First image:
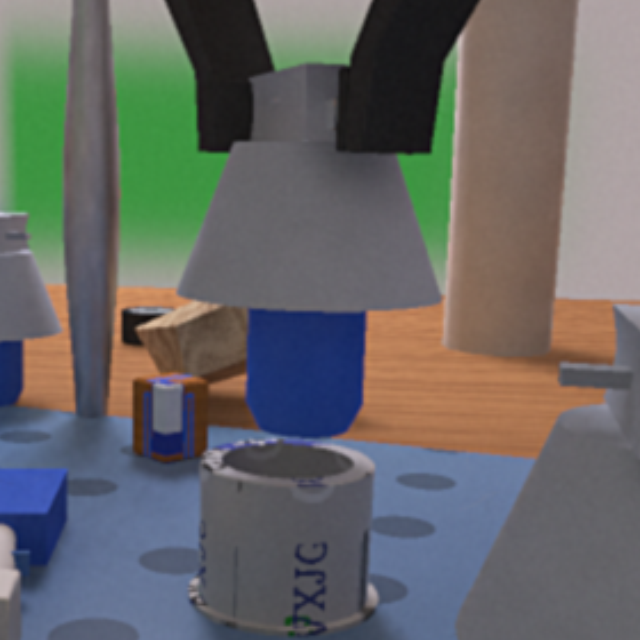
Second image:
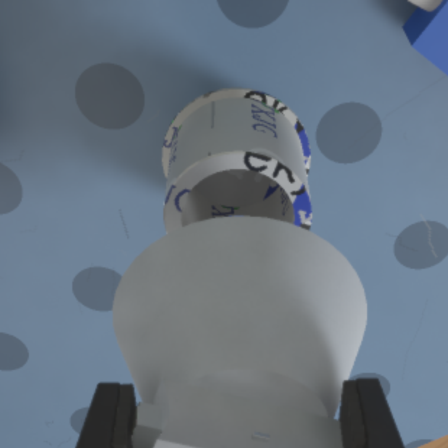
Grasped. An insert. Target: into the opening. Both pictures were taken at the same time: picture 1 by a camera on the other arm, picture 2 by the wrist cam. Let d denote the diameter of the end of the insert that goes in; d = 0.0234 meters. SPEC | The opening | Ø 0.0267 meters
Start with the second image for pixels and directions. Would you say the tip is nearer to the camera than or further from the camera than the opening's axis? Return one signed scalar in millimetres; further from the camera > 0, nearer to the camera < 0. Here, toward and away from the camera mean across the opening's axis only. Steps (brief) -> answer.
The second image: tip at (238, 248), opening at (237, 219)
The first image: tip at (303, 427), opening at (287, 460)
Let g be the gap along the axis, d the offset away from the second image's camera, and s the offset to the right in the second image
s ≈ 0.0 mm
In the second image it looks 6.6 mm out along the axis: 0.54 g + 0.84 d = 6.6
In the first image it looks 6.7 mm out along the axis: 0.97 g + 0.17 d + 0.2 s = 6.7
Solving: g = 6.2 mm, d = 3.9 mm
Answer: 3.9
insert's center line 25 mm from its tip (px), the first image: (307, 303)
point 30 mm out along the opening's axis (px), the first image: (292, 311)
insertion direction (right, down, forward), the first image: [-0.02, 0.98, 0.20]
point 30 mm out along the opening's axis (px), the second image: (239, 300)
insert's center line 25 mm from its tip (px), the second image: (240, 318)
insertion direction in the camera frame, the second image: [-0.03, -0.68, 0.74]
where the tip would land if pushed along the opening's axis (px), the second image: (238, 233)
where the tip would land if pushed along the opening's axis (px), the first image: (302, 457)
